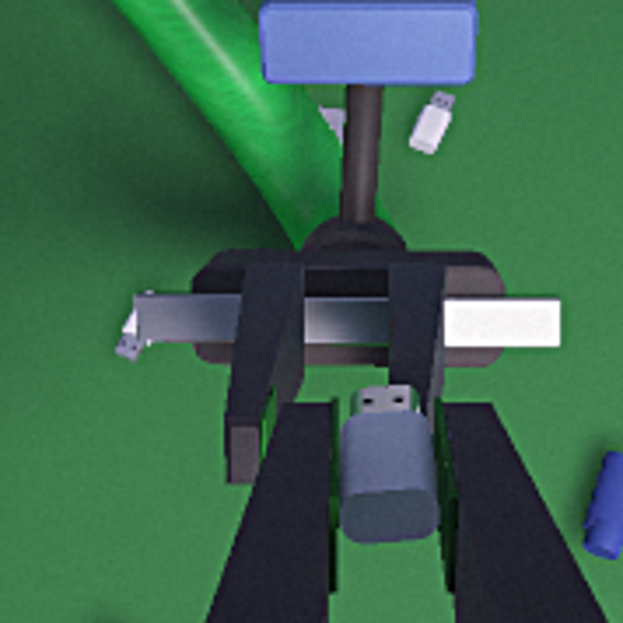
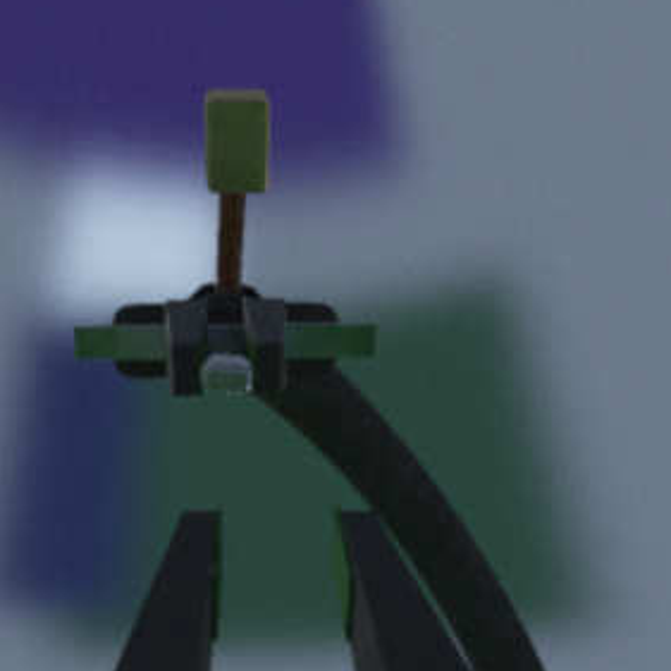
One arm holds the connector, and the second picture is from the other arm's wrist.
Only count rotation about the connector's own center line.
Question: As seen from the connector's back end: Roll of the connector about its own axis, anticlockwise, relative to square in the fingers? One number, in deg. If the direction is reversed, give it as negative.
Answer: 6
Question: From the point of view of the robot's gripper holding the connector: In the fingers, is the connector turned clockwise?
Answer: No
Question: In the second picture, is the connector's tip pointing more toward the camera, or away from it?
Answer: Toward
